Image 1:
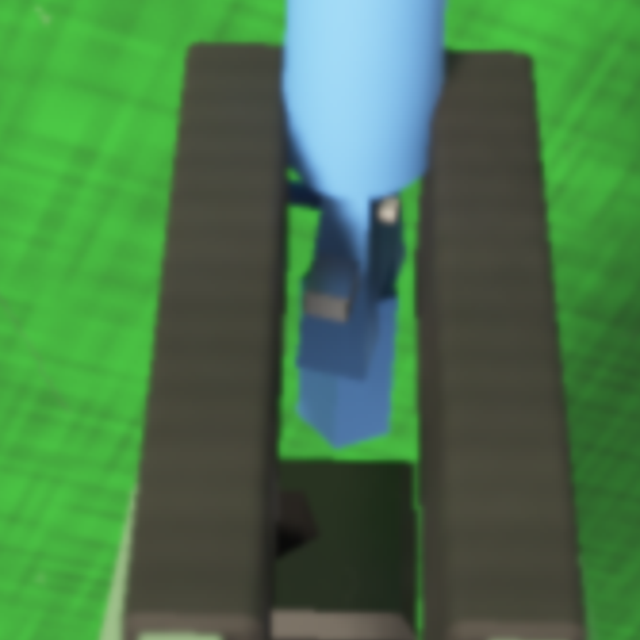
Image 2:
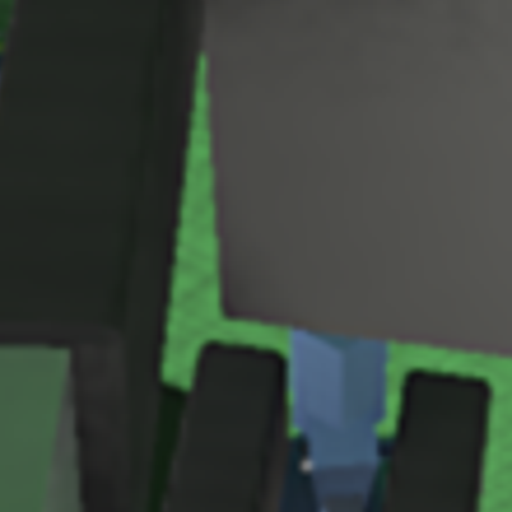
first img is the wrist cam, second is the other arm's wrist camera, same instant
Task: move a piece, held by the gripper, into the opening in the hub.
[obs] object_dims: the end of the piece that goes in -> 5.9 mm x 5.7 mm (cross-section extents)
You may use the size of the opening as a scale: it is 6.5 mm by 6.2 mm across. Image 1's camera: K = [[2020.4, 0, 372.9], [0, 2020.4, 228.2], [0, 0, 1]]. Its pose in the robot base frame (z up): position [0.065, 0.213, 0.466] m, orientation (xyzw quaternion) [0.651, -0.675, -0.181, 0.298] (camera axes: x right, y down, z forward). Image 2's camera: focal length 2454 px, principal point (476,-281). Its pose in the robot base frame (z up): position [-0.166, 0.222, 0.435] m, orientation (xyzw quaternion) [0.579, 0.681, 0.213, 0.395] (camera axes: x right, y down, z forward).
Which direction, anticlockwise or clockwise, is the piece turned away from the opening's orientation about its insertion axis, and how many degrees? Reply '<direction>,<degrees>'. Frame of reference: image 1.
clockwise,14
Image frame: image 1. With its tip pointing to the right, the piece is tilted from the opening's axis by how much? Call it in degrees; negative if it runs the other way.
0
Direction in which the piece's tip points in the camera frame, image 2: [0.05, -0.68, -0.73]
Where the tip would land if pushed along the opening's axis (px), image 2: (339,209)
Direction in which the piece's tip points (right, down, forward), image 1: [-0.04, 0.71, 0.70]
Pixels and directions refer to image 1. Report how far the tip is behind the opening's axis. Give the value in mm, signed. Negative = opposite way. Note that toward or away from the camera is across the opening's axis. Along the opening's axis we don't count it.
0.2
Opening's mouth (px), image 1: (272,521)
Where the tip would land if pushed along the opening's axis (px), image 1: (341,521)
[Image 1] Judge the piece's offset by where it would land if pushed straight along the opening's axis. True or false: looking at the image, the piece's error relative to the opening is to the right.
True
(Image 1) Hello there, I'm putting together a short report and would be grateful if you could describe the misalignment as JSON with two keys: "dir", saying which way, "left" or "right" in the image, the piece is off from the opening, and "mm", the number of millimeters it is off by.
{"dir": "right", "mm": 4.7}
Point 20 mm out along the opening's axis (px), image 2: (411,391)
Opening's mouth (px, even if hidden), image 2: (419,222)
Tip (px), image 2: (338,308)
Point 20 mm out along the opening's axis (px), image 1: (273,320)
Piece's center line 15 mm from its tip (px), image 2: (337,425)
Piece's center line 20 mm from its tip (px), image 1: (357,186)
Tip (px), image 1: (346,414)
